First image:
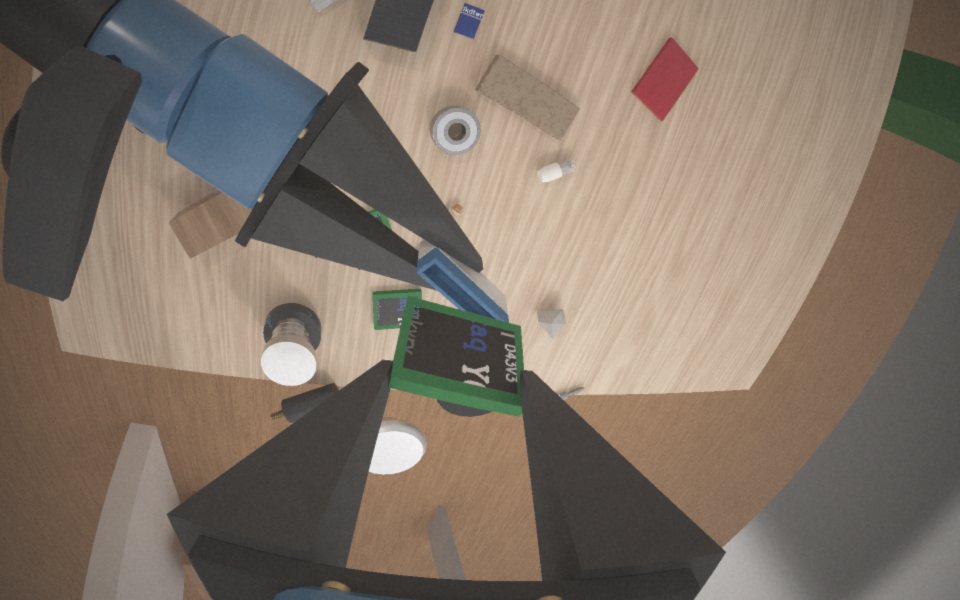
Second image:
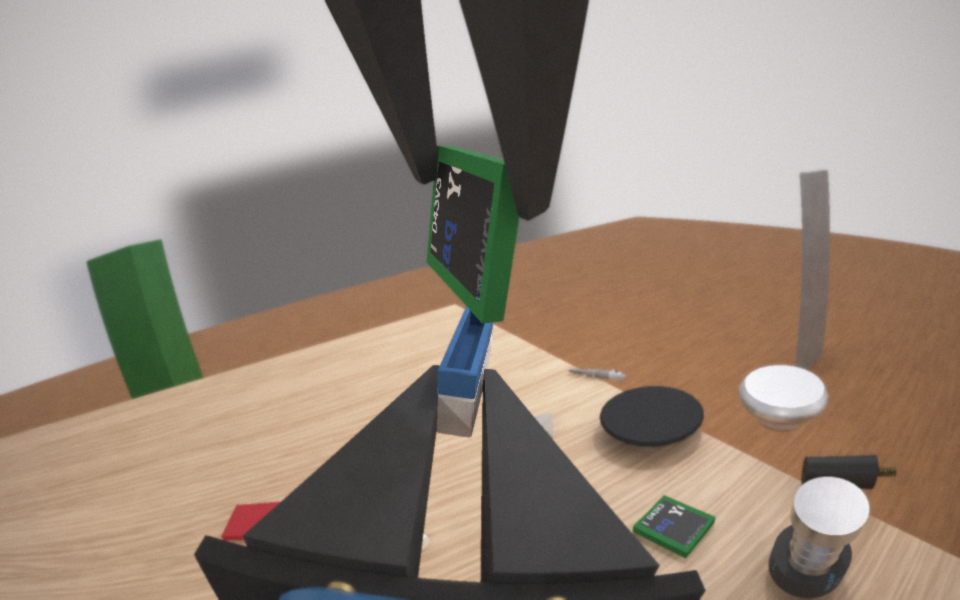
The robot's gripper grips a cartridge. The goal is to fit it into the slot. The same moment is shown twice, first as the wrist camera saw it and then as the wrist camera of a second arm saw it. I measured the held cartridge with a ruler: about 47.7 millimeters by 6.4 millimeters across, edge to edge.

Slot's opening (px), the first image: (465, 301)
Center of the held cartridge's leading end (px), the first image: (463, 316)
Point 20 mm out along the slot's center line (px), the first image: (466, 332)
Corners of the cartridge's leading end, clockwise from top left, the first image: (408, 295), (520, 325), (515, 335), (404, 306)
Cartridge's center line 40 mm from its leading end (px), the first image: (458, 395)
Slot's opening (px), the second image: (470, 334)
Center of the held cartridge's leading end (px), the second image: (459, 288)
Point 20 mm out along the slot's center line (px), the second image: (474, 278)
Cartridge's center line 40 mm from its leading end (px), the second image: (474, 159)
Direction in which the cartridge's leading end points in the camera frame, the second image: [-0.12, 0.91, 0.39]
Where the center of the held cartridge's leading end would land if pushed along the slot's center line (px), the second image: (456, 340)
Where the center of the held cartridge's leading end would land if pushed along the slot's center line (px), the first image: (462, 288)
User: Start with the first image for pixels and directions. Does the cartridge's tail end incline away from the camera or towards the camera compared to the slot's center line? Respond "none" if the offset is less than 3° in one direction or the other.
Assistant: none
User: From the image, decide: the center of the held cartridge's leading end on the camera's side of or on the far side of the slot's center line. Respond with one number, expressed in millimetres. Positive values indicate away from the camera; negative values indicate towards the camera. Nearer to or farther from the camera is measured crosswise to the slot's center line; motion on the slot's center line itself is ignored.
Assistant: -7.3
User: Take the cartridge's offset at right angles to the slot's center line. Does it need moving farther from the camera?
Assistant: Yes.
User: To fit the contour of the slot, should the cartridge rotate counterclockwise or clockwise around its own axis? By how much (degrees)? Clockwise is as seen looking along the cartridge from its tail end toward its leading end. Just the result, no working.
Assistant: Clockwise, 32°
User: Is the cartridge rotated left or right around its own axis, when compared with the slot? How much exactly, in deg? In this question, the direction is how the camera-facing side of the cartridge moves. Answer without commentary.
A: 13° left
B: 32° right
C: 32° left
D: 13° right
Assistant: C
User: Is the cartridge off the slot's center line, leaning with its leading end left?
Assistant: No
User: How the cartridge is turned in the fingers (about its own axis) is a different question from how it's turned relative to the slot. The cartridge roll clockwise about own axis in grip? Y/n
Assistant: Yes
